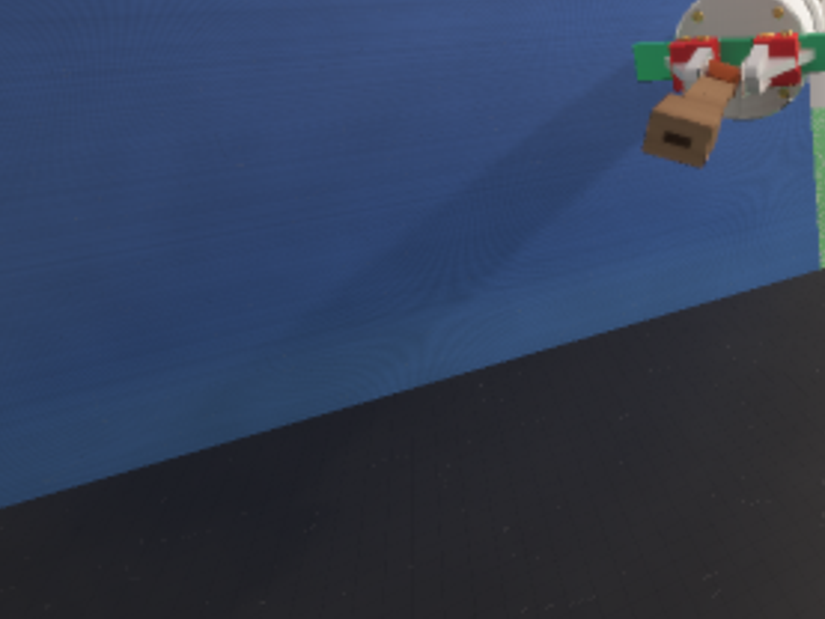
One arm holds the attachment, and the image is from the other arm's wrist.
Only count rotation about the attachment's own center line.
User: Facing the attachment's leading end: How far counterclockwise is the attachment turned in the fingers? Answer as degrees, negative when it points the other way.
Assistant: -20
